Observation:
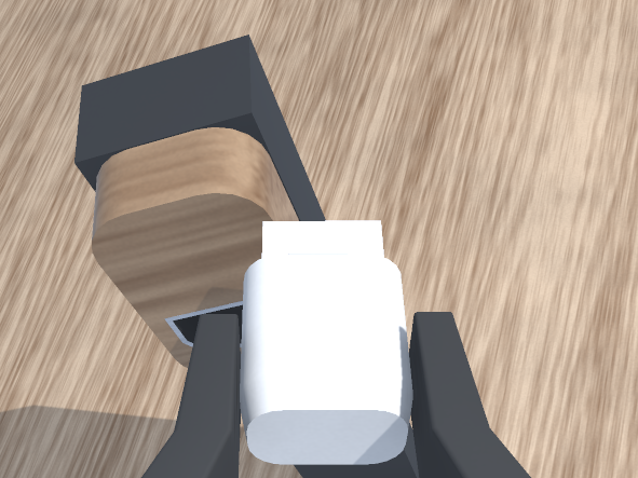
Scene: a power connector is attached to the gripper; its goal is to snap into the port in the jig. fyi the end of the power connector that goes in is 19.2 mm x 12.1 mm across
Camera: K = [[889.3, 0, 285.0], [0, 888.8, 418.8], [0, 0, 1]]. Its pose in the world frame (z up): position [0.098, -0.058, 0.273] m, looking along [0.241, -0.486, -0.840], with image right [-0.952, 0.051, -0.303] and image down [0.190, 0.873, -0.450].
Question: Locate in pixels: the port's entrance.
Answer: (230, 327)

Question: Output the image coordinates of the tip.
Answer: (320, 246)

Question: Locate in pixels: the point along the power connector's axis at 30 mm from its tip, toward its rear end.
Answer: (325, 390)

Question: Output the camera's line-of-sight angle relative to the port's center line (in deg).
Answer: 55 deg

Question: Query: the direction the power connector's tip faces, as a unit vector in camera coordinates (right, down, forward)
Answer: [0.00, -0.82, 0.57]

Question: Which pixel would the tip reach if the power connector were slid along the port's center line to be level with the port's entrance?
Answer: (318, 222)

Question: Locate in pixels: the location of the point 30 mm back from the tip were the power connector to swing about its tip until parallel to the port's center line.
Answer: (333, 401)

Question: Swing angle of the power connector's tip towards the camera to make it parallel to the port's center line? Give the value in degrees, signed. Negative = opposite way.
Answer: 6

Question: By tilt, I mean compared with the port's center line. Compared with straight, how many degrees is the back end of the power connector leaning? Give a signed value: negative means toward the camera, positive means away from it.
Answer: -6°

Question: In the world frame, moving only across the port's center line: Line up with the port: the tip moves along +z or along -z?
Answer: -z

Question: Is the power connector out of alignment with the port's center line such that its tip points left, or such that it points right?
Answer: right

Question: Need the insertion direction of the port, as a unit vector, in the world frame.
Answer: [-0.01, -1.00, 0.00]

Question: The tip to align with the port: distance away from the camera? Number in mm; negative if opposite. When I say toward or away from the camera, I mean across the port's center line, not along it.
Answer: 30

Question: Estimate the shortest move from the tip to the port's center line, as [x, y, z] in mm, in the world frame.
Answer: [25.1, -0.2, -23.6]

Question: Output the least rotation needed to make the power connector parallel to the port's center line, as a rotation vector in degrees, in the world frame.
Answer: [-6, 0, 1]

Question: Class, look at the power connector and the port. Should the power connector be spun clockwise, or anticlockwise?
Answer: anticlockwise

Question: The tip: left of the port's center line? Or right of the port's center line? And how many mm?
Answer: right, 17 mm

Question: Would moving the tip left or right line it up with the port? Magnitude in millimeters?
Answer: left, 17 mm
